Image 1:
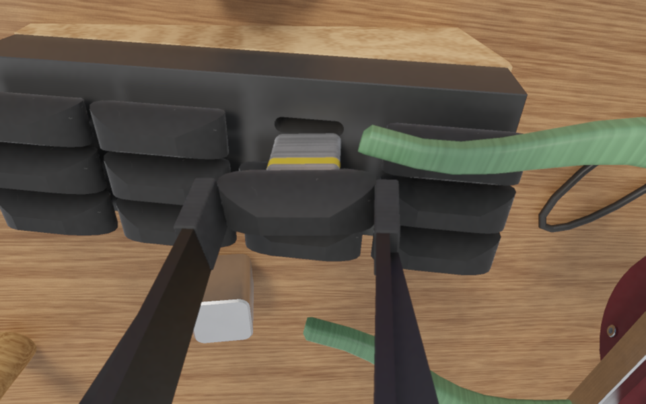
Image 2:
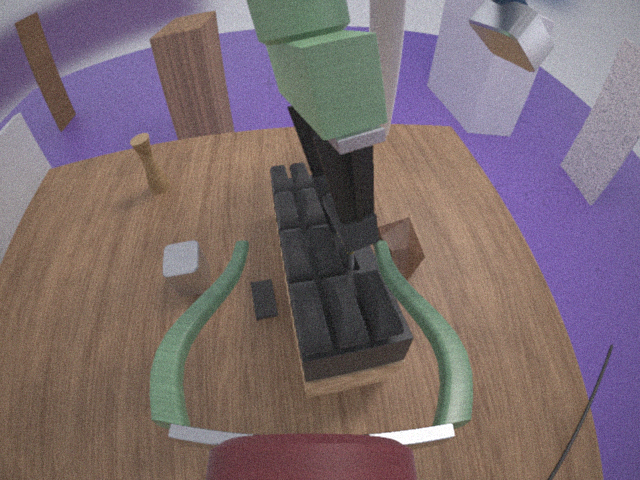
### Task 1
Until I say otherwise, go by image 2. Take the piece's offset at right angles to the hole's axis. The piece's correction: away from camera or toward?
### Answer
Away from the camera.
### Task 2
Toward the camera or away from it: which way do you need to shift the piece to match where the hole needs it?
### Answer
Away
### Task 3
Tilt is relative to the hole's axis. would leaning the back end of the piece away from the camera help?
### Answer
yes
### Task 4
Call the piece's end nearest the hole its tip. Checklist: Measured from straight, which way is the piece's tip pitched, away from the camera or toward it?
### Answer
The tip is pitched 4° away from the camera.
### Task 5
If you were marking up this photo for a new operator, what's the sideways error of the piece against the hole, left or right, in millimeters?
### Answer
Left, 4.5 mm
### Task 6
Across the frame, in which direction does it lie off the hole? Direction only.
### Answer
left
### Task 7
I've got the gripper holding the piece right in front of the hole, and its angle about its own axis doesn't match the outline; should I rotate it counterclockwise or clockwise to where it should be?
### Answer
Rotate it 4° clockwise.
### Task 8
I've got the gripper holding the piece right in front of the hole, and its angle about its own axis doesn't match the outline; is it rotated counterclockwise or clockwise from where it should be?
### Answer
It's rotated 4° counterclockwise from where it should be.
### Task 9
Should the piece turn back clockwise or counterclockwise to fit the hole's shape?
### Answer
clockwise
